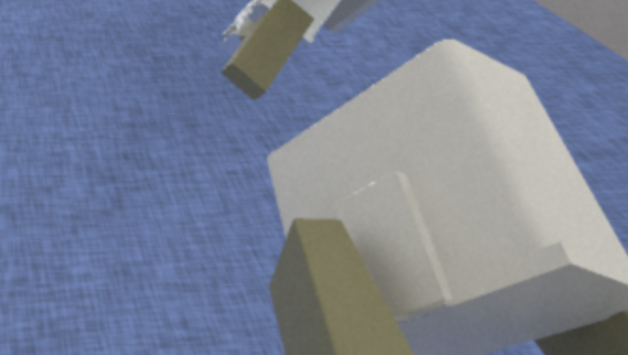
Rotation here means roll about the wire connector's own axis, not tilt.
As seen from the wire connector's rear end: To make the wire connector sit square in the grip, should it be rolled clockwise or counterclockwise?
counterclockwise
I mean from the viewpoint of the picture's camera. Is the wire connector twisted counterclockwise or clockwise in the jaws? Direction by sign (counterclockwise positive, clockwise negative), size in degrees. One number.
-26.6
